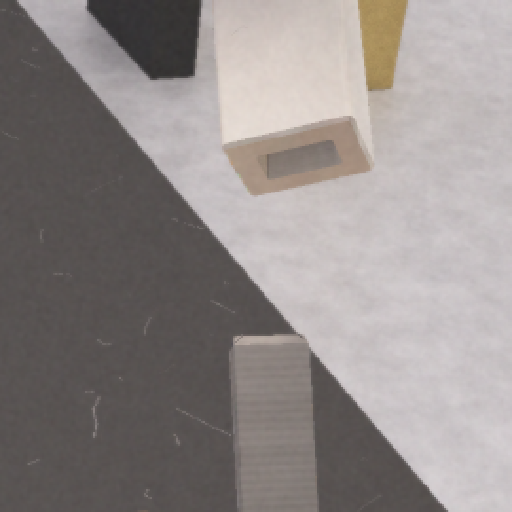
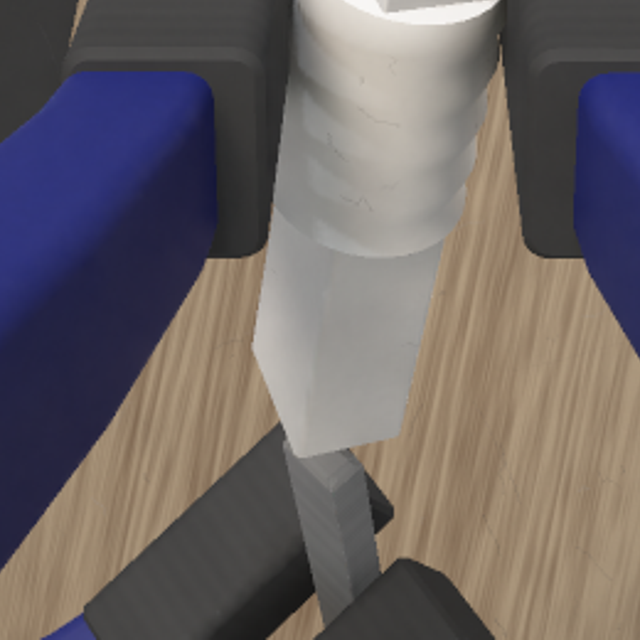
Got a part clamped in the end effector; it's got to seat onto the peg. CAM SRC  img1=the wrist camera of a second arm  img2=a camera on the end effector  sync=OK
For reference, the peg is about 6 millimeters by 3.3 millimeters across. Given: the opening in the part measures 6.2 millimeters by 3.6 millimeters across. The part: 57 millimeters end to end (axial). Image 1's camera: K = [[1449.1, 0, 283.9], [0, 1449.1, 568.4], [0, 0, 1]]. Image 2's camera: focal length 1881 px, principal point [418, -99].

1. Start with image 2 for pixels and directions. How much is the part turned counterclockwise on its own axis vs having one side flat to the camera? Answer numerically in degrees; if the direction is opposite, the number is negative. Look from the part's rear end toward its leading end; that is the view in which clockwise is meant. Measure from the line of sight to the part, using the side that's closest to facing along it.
28
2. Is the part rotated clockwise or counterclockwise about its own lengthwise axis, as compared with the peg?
clockwise
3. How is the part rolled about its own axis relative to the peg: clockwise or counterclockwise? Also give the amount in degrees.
23° clockwise
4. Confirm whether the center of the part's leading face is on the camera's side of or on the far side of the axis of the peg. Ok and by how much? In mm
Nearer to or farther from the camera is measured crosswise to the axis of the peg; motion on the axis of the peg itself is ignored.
3.0 mm to the camera's side
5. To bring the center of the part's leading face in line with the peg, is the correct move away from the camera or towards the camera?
away
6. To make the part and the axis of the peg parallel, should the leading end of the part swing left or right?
right
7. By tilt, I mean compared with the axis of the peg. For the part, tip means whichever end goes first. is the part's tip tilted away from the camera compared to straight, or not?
no
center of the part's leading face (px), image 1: [299, 160]
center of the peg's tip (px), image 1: [268, 337]
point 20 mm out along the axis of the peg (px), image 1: [255, 84]
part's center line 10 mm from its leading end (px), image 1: [290, 51]
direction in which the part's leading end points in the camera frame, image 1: [0.07, 0.95, -0.29]
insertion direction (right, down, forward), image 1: [0.05, 1.00, -0.02]
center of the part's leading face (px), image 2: [324, 391]
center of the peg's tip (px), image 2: [321, 449]
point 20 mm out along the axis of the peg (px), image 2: [294, 311]
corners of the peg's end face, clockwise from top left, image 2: [284, 438], [311, 414], [359, 459], [331, 485]
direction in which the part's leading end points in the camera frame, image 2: [-0.15, 0.80, 0.58]
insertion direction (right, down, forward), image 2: [0.06, 0.69, 0.72]
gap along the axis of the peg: 13.7 mm
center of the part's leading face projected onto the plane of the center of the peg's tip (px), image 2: [341, 481]
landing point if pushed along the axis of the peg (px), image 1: [308, 334]
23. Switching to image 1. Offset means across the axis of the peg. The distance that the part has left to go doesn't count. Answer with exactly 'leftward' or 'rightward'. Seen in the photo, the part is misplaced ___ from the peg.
rightward
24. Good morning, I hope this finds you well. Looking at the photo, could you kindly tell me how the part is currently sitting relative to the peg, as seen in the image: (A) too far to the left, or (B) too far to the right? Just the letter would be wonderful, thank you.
B
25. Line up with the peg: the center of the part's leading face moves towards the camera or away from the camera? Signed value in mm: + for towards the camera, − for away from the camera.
-0.3
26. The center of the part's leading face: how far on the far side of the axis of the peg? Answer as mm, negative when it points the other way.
-0.3
